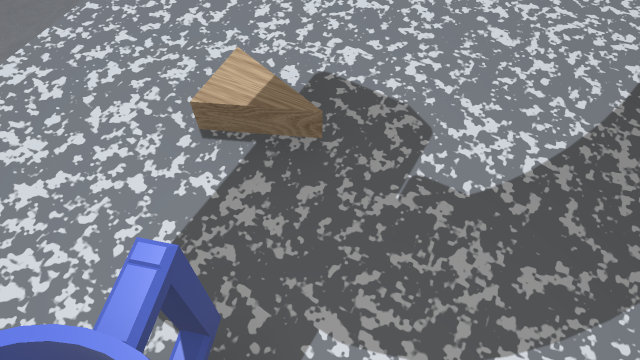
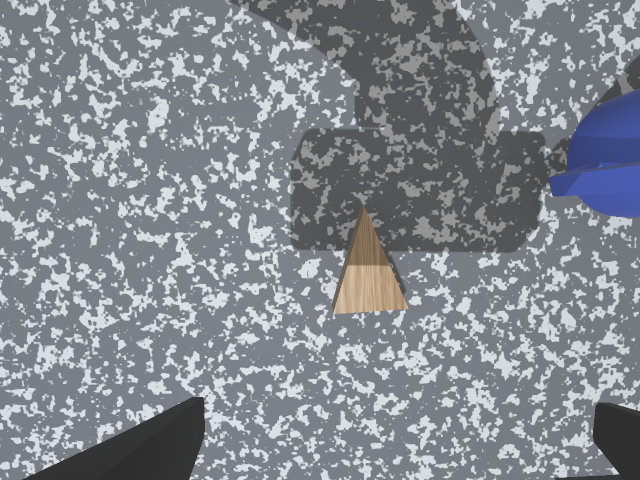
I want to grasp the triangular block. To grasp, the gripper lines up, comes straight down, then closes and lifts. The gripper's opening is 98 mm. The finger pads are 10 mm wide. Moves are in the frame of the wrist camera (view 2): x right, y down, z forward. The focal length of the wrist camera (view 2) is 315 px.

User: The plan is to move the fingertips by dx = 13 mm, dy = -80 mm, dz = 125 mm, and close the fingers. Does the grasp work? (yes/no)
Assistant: no

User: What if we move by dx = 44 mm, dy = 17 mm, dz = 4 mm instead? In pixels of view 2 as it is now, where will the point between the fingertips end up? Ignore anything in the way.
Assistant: (563, 474)
